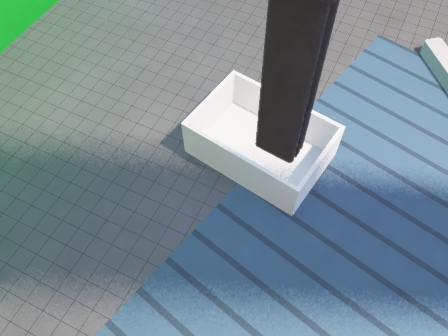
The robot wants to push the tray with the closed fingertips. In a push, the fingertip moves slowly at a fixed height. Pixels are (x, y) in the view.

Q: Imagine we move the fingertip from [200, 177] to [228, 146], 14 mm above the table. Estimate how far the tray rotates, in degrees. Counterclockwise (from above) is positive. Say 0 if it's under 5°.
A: -13
